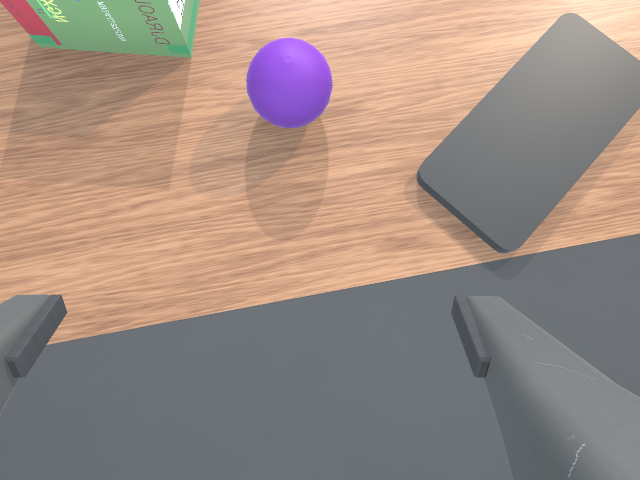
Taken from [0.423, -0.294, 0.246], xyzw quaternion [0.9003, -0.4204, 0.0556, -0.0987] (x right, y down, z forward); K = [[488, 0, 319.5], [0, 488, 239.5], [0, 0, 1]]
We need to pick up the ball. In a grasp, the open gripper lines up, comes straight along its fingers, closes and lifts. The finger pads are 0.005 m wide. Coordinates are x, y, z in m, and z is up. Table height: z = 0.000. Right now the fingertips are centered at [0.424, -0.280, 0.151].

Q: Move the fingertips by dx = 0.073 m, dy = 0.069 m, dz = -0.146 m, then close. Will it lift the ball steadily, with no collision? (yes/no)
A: no

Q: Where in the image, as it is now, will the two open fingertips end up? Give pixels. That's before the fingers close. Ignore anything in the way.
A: [211, 140] and [352, 141]
